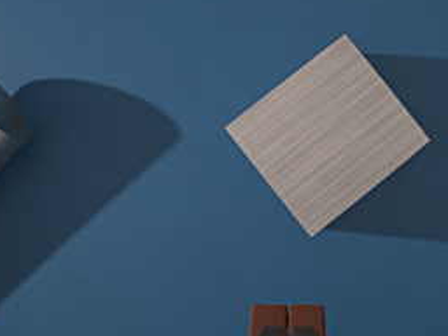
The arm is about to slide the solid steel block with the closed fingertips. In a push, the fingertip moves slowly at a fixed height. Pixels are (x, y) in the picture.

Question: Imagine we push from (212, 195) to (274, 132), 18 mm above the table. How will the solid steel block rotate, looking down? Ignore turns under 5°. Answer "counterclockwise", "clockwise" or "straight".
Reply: clockwise
